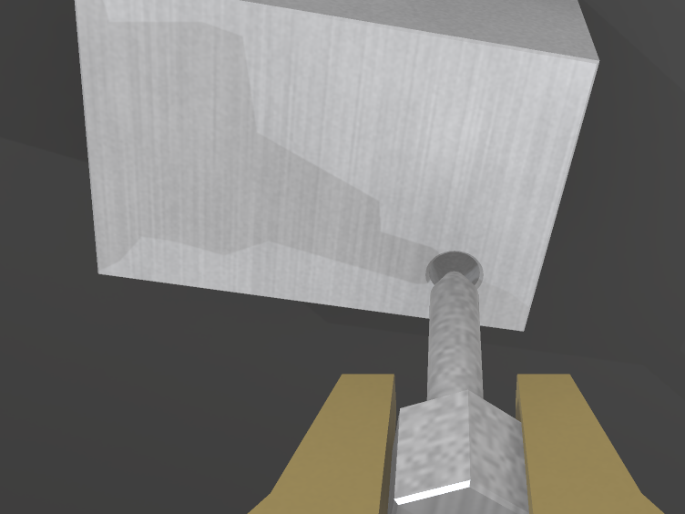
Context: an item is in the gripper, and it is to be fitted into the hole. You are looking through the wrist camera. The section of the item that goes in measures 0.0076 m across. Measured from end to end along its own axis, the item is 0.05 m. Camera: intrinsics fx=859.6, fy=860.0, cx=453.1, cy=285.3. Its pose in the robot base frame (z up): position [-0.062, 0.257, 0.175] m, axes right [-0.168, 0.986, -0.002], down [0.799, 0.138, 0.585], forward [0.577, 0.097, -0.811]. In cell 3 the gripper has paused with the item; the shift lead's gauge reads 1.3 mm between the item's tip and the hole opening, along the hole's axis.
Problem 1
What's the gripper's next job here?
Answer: It's lined up and straight, so guide it straight in.
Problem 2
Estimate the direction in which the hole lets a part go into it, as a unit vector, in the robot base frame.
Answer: [0.00, 0.00, -1.00]
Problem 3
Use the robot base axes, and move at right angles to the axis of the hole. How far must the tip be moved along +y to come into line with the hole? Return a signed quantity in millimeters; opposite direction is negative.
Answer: 0.1
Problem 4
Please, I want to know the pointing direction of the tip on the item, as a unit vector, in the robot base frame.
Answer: [0.00, -0.01, -1.00]
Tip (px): [454, 279]
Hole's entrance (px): [454, 275]
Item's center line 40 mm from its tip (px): [455, 468]
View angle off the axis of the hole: 35 degrees
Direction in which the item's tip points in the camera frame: [0.00, -0.59, 0.81]
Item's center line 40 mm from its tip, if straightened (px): [453, 468]
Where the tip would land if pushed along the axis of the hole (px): [454, 275]
